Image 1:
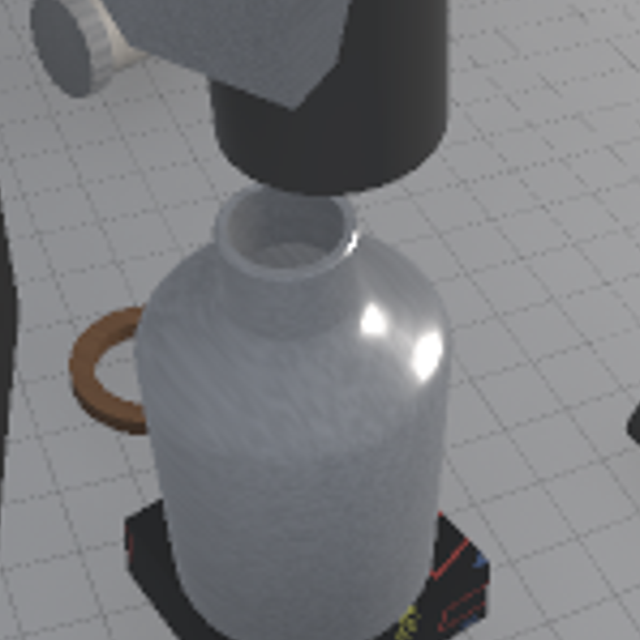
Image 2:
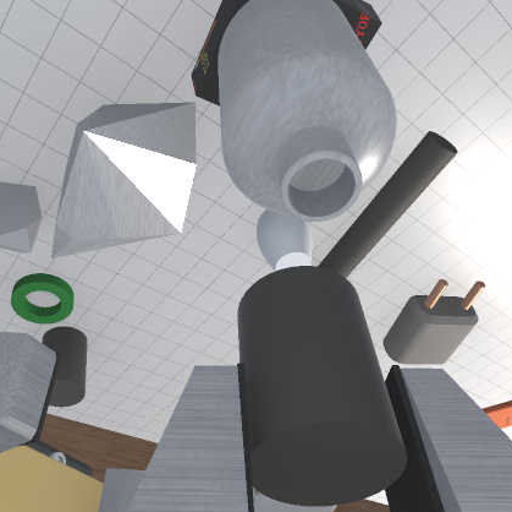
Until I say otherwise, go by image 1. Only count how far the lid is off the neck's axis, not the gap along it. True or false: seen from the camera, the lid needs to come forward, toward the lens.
False
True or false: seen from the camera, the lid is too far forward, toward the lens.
True
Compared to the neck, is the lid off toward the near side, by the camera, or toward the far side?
Toward the near side, 11 mm.
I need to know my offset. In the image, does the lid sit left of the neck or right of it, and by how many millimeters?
Right of it, 5 mm
